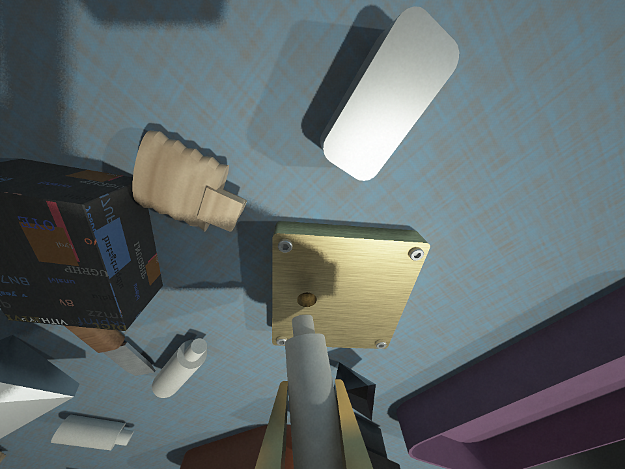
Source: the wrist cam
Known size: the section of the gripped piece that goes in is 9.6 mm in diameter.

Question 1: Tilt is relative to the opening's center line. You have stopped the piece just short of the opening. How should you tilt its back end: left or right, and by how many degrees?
Left, 8°
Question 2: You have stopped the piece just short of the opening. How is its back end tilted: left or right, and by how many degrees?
Right, 8°
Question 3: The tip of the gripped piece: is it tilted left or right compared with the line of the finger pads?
left
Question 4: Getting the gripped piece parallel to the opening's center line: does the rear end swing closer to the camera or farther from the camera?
closer
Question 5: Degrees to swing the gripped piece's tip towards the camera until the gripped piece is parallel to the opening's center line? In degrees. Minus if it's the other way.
-21
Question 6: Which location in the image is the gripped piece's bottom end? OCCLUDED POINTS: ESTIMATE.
(302, 318)
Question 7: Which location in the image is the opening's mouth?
(306, 299)
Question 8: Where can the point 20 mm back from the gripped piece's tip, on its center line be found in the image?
(308, 368)
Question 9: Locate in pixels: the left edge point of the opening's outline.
(296, 300)
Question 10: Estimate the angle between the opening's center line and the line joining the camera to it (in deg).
46
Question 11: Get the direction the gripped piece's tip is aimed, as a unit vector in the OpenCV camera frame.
[-0.16, -0.77, 0.62]
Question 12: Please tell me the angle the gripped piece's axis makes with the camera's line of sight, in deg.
72
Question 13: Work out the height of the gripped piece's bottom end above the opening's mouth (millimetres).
10.8
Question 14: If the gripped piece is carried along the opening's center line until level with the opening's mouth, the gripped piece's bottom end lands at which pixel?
(302, 300)
